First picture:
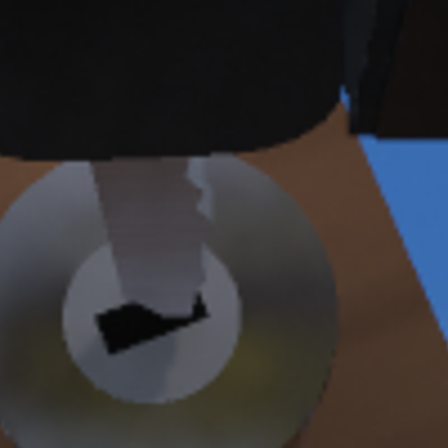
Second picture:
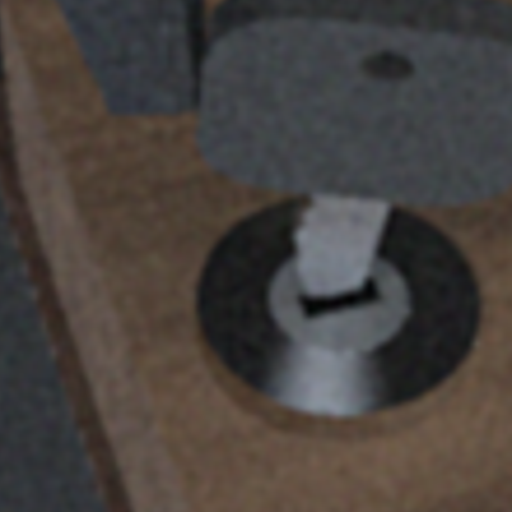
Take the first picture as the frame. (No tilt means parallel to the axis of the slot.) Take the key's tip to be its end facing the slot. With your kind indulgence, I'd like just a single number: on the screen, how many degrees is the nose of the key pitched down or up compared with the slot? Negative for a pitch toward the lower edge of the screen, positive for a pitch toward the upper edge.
-15°
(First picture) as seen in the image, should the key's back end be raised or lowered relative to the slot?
it should be lowered.
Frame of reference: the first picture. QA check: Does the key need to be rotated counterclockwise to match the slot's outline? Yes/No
Yes
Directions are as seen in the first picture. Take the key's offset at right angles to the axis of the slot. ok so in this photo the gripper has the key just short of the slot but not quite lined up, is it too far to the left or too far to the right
too far to the right
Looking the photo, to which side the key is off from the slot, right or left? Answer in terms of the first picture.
Right
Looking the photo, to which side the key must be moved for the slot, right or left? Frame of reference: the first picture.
Left
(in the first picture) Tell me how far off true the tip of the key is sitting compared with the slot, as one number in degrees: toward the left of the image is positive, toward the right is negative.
-4°
